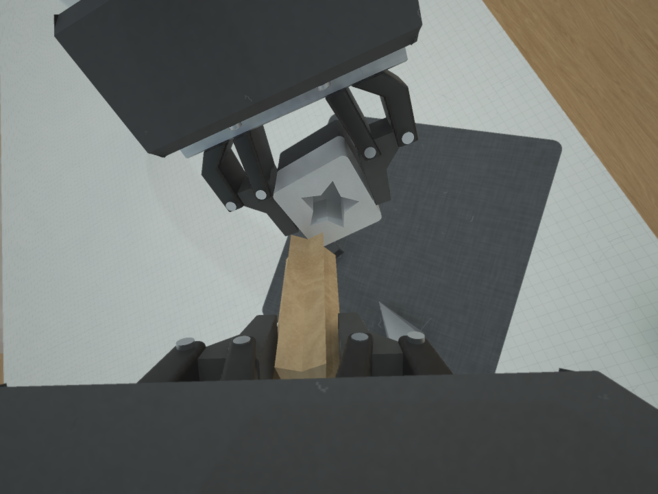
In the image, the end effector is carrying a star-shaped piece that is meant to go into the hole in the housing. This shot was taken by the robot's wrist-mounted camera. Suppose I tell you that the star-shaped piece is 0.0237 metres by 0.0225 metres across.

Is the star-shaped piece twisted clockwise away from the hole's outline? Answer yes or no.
Yes
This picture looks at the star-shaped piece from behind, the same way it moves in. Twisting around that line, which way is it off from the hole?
Clockwise.
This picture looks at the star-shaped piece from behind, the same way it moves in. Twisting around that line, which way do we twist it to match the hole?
Counterclockwise.
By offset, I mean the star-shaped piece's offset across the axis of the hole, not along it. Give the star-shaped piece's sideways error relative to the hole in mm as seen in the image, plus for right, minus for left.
-10 mm
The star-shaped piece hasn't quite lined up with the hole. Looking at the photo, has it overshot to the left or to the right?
It has overshot to the left.
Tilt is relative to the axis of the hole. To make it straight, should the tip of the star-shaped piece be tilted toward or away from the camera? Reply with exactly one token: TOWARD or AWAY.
TOWARD
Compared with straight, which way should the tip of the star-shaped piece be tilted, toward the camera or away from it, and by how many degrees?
Toward the camera, 5°
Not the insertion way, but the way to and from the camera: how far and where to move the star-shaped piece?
20 mm closer to the camera
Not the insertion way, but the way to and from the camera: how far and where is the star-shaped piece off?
20 mm too far from the camera
